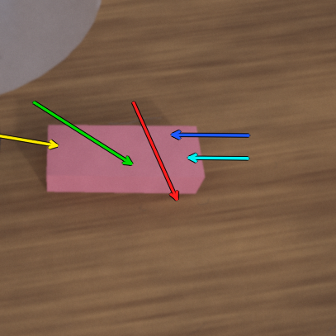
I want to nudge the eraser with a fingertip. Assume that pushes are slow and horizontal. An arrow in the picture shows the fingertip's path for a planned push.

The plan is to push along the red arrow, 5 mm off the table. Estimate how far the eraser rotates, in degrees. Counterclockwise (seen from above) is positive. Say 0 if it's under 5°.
-53

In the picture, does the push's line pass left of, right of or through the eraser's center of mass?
Right of it

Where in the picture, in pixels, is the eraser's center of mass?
(121, 159)

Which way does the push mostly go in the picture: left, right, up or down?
down
